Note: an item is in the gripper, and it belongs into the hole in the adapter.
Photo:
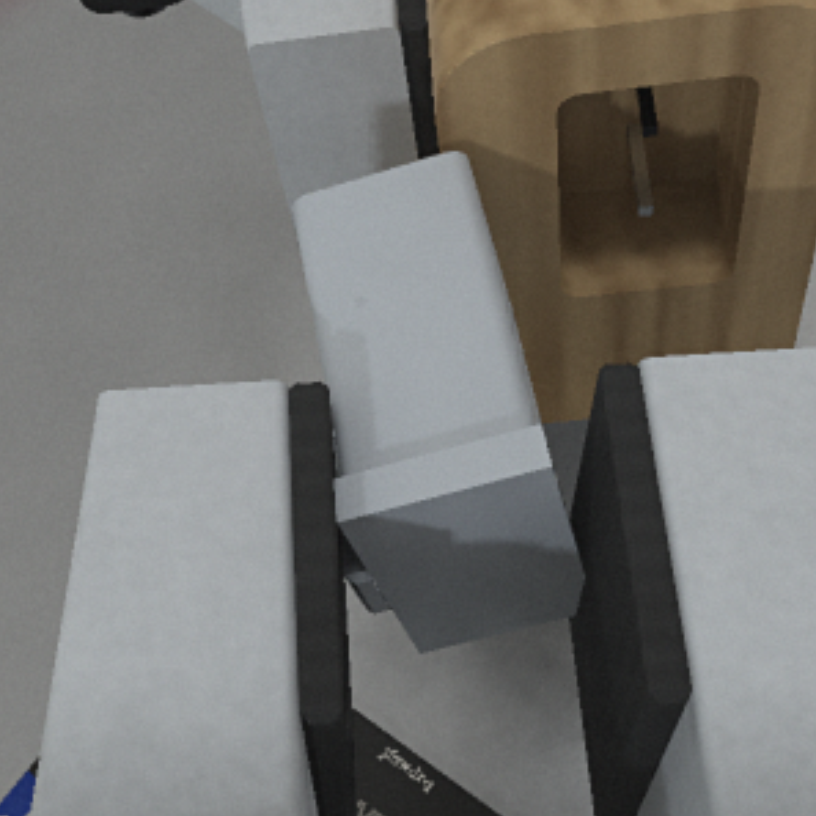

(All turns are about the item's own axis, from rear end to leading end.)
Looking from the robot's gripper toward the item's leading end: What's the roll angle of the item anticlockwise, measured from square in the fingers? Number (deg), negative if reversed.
12

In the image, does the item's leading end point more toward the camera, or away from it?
Away

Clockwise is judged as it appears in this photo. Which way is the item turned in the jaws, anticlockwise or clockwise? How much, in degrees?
Anticlockwise, 12°

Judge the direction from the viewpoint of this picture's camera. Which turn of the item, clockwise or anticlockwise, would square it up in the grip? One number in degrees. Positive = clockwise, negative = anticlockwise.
12
